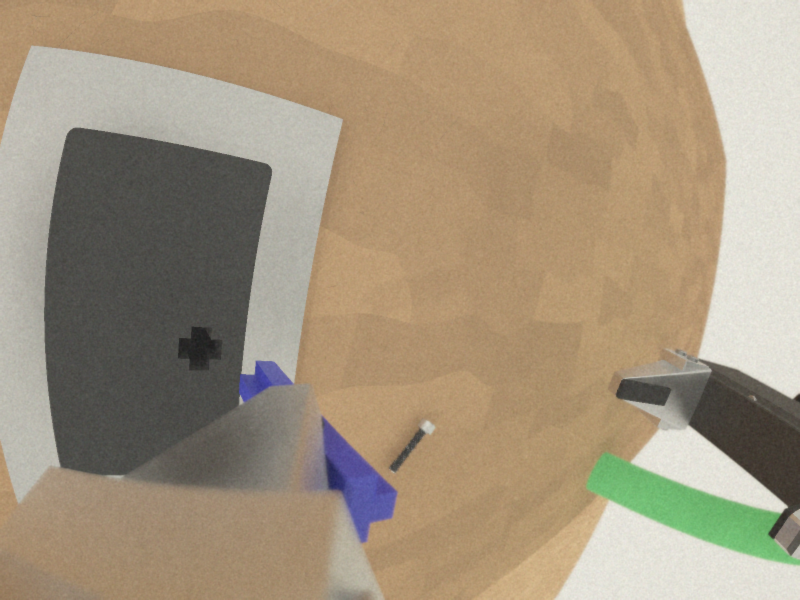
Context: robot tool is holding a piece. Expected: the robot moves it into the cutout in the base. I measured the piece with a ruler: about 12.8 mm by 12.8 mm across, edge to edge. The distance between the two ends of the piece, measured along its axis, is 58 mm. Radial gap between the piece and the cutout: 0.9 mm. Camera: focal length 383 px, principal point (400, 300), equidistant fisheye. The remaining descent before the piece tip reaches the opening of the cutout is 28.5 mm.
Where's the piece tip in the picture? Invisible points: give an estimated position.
(262, 382)
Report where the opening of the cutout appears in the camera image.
(200, 349)
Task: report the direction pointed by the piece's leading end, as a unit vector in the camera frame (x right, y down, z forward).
[-0.53, -0.14, 0.83]
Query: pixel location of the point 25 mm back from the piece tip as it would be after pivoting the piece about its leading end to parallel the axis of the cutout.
(300, 428)
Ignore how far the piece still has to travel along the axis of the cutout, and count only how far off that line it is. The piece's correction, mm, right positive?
-12 mm
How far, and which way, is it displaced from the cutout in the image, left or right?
12 mm right
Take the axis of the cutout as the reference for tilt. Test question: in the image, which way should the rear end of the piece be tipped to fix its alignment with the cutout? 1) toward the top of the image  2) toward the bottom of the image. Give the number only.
2
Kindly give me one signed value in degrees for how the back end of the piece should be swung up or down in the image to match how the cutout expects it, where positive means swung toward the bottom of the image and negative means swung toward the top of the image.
+5.2°
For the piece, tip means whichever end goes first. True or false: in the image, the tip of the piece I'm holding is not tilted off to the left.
True
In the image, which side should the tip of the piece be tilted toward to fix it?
Left
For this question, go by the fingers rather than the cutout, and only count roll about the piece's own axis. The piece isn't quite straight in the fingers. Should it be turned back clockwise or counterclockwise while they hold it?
It should be turned back counterclockwise, 23.9 degrees.
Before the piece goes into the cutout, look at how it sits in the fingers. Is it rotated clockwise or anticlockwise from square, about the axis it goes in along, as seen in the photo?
It's rotated clockwise from square.
